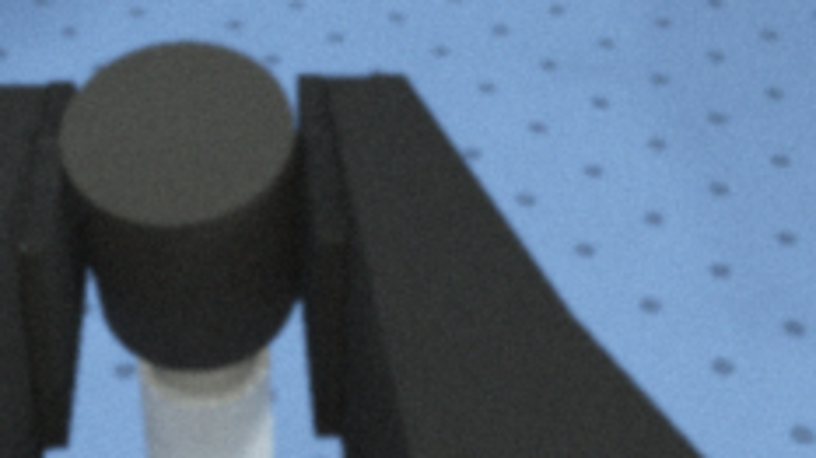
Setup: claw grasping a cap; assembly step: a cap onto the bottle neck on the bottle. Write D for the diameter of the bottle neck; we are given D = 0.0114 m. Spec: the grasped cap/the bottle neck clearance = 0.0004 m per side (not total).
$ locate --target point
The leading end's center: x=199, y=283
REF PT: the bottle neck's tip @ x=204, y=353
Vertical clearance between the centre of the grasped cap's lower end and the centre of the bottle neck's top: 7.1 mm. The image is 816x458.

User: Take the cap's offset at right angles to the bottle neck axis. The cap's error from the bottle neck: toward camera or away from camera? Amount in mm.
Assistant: Away from camera, 1.0 mm.
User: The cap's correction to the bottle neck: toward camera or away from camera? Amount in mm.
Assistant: Toward camera, 1.0 mm.
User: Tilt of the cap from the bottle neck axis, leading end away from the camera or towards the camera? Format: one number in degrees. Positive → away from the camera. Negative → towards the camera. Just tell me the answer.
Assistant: 15
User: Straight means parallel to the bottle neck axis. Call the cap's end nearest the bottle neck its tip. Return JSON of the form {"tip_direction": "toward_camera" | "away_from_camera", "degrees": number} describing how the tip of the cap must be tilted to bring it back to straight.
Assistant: {"tip_direction": "toward_camera", "degrees": 15}
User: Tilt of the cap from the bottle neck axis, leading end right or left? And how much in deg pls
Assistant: right, 3 degrees
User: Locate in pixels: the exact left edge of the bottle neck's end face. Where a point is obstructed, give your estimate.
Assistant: x=137, y=358
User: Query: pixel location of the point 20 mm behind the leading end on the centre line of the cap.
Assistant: x=178, y=135
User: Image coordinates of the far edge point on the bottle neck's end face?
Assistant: x=201, y=306
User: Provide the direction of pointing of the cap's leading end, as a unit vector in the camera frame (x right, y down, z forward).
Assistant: [0.02, 0.67, 0.74]
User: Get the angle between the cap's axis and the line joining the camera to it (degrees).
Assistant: 32 degrees
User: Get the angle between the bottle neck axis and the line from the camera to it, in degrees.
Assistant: 45 degrees
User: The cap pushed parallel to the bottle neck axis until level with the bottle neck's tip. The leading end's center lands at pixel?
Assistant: x=203, y=344
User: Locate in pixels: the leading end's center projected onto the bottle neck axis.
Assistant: x=200, y=291
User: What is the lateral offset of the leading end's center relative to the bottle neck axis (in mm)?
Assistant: 1.0 mm
